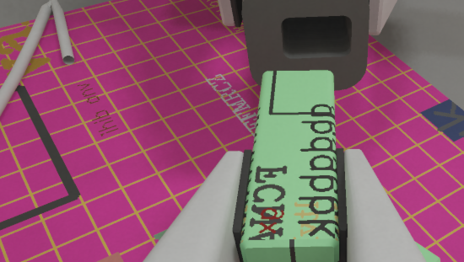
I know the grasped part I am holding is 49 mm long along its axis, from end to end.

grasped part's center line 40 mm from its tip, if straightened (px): [305, 218]
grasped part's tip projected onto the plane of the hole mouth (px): [297, 51]
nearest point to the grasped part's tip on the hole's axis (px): [320, 72]
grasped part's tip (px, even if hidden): [299, 86]

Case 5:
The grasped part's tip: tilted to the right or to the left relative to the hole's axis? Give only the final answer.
right

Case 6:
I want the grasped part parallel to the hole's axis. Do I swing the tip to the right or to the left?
left
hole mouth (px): [317, 37]

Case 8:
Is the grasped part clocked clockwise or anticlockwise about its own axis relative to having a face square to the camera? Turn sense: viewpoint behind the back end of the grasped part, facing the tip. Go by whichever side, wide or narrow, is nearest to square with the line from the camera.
anticlockwise
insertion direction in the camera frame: [-0.09, -0.71, 0.70]
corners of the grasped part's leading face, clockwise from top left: [266, 72], [329, 71], [330, 100], [269, 101]

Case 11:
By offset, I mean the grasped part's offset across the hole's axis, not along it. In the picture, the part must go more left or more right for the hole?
More right

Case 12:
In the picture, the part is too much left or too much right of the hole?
Too much left
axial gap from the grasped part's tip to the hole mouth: 15.4 mm
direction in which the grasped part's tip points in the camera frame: [-0.03, -0.73, 0.69]

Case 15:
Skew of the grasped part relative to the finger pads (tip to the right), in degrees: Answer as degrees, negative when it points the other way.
0

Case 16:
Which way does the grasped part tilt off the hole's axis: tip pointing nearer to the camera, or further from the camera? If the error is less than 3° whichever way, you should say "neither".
neither
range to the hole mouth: 13.1 cm
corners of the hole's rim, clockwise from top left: [280, 18], [352, 15], [351, 56], [283, 59]

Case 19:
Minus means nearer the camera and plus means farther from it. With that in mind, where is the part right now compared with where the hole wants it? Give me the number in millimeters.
+3.4 mm

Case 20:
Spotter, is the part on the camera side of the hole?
No
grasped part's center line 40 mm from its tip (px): [292, 221]
